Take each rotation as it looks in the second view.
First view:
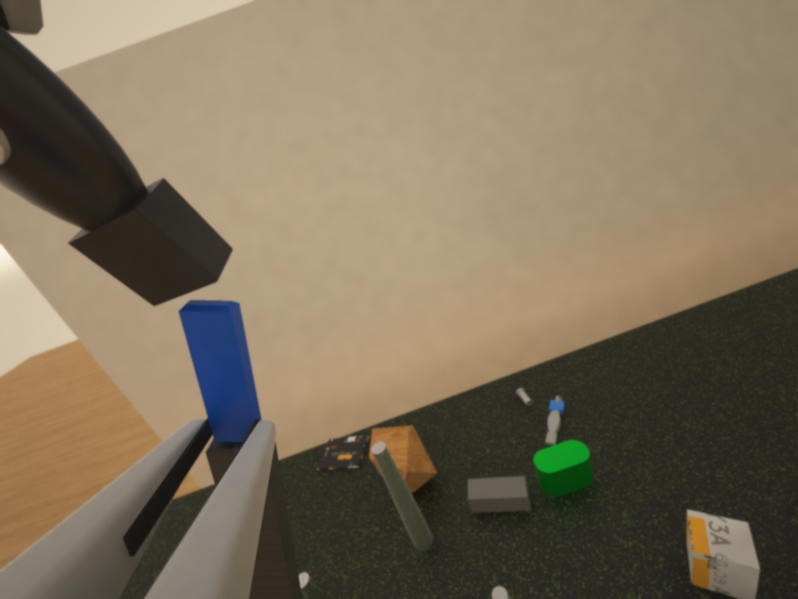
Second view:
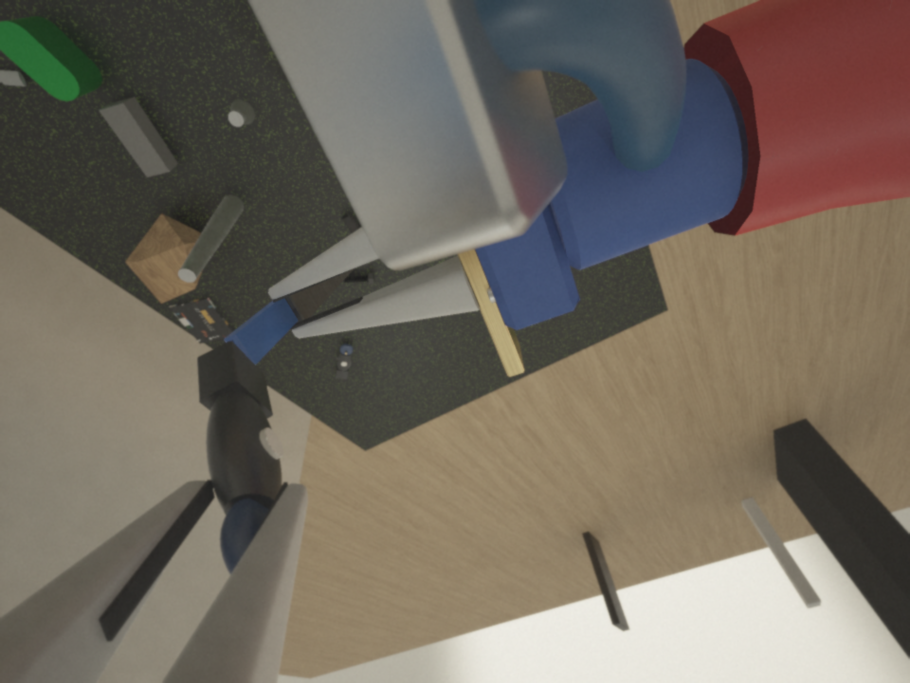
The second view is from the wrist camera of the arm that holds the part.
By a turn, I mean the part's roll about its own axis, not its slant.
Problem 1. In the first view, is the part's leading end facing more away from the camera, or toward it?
Away
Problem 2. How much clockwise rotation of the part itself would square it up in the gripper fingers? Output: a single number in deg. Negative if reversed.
19
